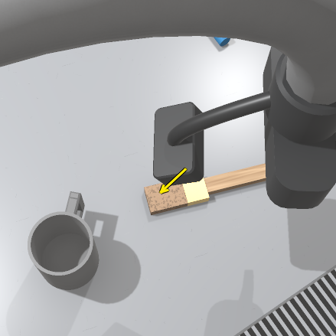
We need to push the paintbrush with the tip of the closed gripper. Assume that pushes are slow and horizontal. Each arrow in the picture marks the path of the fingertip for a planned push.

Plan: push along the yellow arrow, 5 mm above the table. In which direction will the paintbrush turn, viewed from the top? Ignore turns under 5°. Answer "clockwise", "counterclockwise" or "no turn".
counterclockwise
